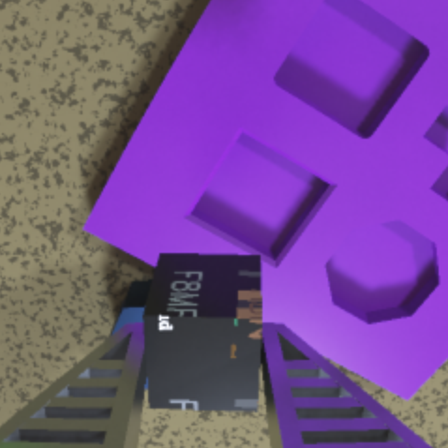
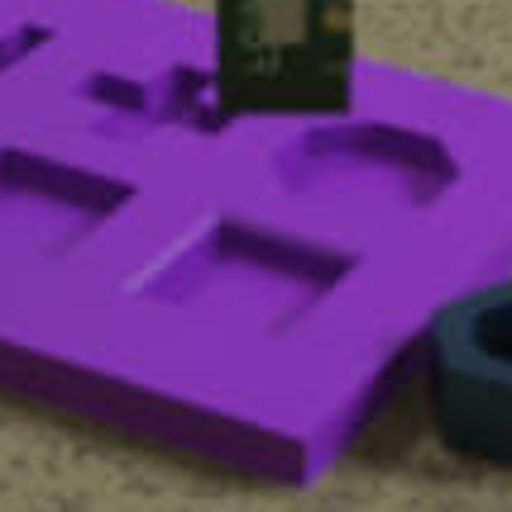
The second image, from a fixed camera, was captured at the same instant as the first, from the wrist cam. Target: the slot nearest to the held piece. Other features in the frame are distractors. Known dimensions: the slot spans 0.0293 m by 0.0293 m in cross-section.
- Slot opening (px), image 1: (259, 200)
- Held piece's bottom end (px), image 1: (210, 297)
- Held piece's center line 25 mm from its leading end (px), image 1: (203, 360)
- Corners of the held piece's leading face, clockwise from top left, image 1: (159, 252), (260, 255), (257, 339), (163, 337)
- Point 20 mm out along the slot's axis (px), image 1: (259, 231)
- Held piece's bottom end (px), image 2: (284, 84)
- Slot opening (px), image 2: (246, 272)
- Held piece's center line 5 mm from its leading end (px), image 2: (284, 58)
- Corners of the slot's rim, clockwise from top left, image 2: (132, 286), (218, 214), (357, 257), (276, 333)
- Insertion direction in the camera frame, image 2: [-0.07, 0.89, 0.45]
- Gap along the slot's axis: 45.0 mm
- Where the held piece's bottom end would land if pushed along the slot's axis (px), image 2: (276, 306)
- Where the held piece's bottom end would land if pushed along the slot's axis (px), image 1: (220, 216)
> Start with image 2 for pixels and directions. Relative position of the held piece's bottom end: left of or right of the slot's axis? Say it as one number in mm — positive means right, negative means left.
+5.5
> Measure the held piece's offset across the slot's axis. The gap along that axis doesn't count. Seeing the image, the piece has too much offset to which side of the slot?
The right
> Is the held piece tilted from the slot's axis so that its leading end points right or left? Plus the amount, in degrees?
Right, 2°
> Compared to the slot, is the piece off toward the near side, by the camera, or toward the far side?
Toward the near side, 11.1 mm.
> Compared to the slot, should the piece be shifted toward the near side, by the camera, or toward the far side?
Toward the far side, 11.1 mm.
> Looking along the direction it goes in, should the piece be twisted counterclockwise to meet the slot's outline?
No.
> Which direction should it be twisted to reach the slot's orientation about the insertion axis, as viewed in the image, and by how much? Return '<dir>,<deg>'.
clockwise,30
